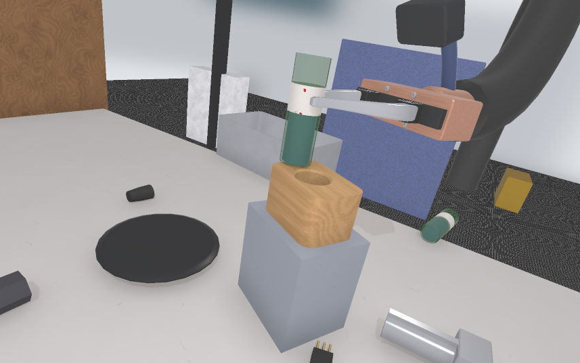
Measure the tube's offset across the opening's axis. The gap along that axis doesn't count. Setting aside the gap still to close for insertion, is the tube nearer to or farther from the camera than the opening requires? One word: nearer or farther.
farther
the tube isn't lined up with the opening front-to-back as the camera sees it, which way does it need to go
forward, toward the camera
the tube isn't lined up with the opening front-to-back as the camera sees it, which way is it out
back, away from the camera
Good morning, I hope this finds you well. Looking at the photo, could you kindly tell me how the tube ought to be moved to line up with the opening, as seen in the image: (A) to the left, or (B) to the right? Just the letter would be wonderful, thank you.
B
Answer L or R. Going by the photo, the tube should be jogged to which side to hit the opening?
R
